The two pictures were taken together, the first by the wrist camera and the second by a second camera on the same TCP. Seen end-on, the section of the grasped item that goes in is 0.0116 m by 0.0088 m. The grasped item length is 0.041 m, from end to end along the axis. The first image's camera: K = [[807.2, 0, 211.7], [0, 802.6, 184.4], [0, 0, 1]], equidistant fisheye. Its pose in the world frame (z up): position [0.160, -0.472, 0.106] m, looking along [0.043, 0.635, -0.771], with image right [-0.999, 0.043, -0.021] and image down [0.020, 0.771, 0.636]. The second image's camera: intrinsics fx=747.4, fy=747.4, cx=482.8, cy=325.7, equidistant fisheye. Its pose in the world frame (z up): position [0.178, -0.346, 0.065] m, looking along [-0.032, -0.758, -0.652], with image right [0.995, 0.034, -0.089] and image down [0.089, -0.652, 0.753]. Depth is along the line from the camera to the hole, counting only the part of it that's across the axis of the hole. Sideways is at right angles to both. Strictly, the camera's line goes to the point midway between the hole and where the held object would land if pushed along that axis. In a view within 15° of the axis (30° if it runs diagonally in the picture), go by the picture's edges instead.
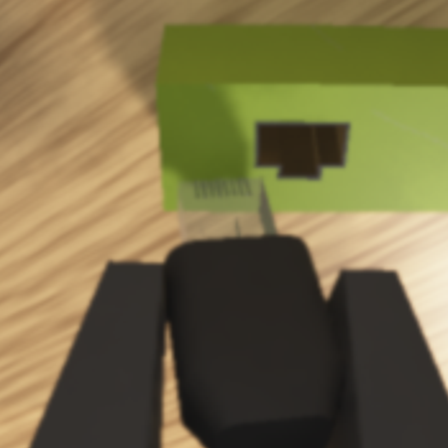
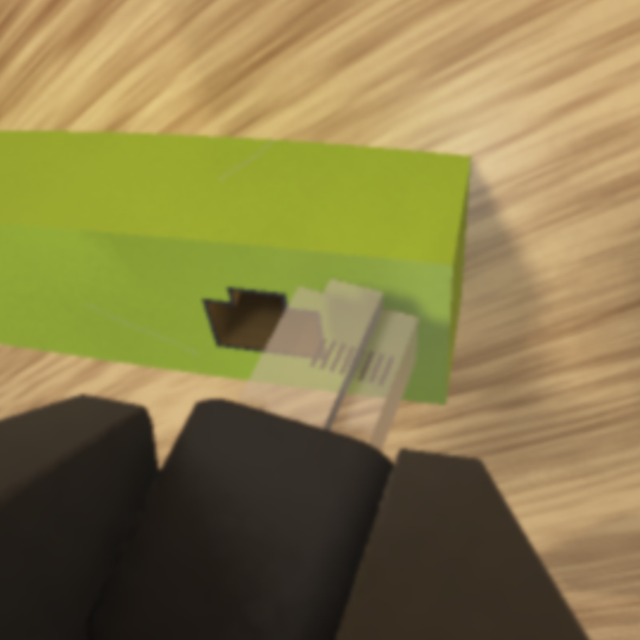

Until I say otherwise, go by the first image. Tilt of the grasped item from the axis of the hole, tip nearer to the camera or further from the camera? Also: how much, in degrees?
further, 1°
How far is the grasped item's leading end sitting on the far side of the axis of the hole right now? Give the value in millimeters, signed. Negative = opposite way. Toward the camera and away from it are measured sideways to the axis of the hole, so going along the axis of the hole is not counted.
6.1
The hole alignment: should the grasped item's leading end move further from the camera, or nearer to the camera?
nearer
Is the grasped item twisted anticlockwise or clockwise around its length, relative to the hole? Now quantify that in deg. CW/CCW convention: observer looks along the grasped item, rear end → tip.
clockwise, 2°
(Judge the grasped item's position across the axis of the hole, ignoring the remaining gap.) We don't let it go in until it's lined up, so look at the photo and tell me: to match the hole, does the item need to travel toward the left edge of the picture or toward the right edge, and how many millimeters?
Toward the right edge, 11.8 mm
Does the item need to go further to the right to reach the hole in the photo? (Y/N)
Y
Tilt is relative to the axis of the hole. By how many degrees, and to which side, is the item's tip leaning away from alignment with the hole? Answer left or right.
9 degrees, left
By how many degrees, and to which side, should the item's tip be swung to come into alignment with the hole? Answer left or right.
9 degrees, right
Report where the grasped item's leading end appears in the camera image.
[219, 197]
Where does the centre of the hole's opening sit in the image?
[301, 145]
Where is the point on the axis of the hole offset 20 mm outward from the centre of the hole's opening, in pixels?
[312, 245]
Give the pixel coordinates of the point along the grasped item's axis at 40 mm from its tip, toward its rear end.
[271, 434]
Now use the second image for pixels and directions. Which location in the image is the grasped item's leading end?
[359, 322]
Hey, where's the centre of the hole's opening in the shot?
[265, 329]
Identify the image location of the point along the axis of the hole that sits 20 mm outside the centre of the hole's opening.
[210, 495]
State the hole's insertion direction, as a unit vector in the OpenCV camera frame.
[0.09, -0.75, 0.65]
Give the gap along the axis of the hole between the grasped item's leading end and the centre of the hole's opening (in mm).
3.3 mm
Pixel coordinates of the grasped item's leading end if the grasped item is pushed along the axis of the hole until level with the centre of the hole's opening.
[365, 297]
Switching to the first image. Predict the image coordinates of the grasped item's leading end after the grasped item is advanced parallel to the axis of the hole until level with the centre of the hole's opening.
[219, 182]
